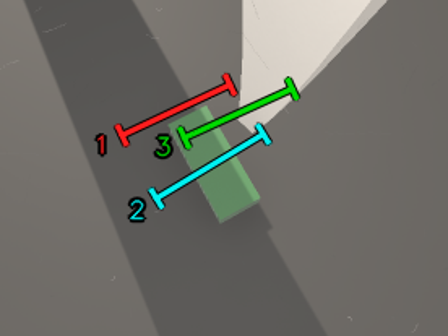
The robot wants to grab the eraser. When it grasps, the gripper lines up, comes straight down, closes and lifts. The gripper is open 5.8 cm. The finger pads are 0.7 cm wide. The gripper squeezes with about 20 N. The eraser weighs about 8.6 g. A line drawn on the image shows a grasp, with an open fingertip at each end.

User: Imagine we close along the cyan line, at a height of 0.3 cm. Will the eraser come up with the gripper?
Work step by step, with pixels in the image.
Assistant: Open fingertips: [156, 198] and [263, 134]
Way in: clear.
The fingers overlap it by 0.8 cm from their tips.
Width at the pads: 1.9 cm
Once gripped, the pads press on it head-on.
Weight: about 8.6 g
Center of mass: [213, 163], 0.0 cm horizontally from the middle of where it's gripped
The pads can hold that.
Answer: Yes
